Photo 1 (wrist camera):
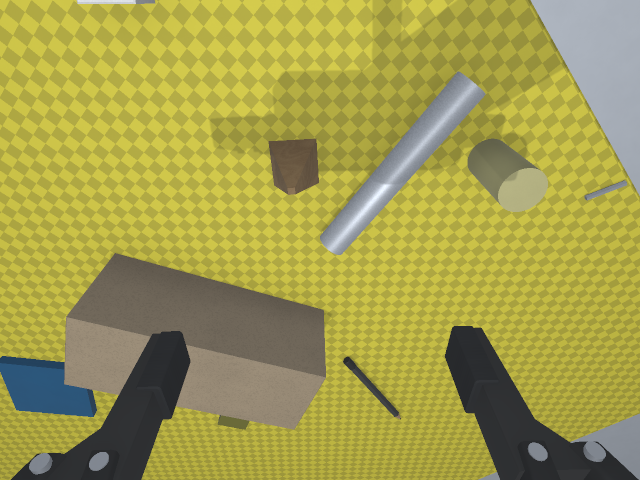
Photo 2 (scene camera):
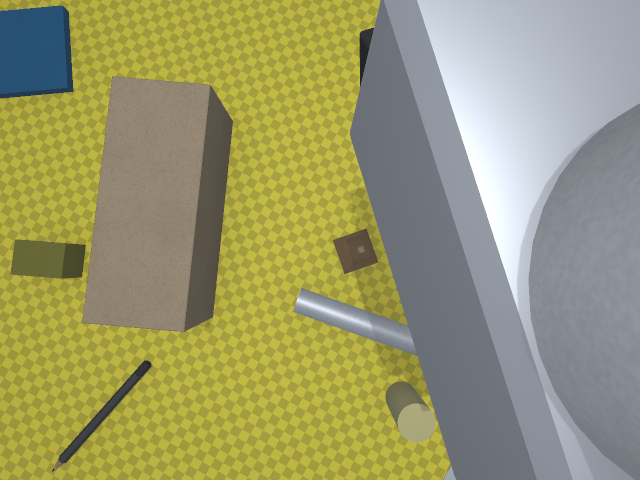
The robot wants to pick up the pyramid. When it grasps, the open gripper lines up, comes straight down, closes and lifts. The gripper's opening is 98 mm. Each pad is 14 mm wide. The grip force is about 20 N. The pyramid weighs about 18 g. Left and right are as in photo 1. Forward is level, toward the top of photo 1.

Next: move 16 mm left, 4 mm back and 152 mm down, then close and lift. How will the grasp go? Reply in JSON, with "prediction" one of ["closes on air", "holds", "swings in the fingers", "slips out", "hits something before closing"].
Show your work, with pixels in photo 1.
Open fingertips: (225, 185) and (361, 183)
Their height above the table: 44 mm
Way in: clear.
The fingers overlap it by 10 mm from their tips.
Width at the pads: 10 mm
Once gripped, the pads press on it about 15° from head-on.
Weight: about 18 g
Center of mass: (293, 170), 0 mm horizontally from the middle of where it's gripped
The pads can hold that.
Answer: {"prediction": "holds"}

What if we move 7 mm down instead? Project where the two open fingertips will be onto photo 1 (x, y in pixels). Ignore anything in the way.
(191, 333) and (442, 328)

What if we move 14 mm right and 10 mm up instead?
(220, 368) and (497, 363)
